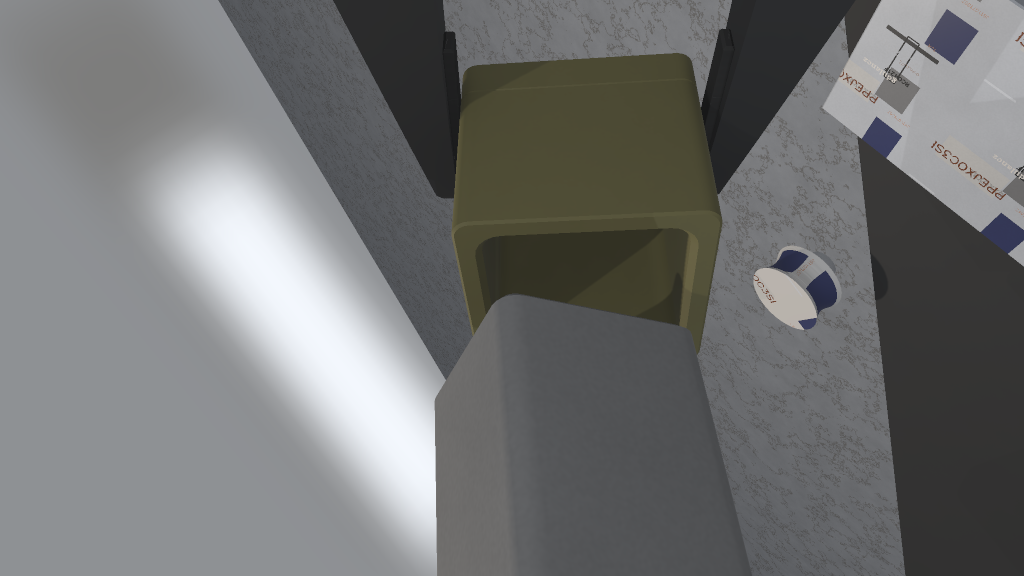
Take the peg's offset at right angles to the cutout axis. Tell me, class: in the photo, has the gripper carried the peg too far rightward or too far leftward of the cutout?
It has carried it too far leftward.
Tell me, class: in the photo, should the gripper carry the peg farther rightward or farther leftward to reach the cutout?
It should carry it farther rightward.
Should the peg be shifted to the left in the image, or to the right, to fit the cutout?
It should be shifted to the right.
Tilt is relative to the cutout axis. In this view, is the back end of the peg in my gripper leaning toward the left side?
No
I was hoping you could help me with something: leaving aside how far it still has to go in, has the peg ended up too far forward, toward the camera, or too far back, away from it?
forward
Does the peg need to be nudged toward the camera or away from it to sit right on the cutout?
Away from it
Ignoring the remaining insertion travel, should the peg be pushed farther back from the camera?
Yes.
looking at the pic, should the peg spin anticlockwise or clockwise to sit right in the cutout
anticlockwise
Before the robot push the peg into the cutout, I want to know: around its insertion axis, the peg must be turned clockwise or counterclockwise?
Counterclockwise
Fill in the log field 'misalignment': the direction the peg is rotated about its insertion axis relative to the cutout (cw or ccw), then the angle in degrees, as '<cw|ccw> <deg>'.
cw 27
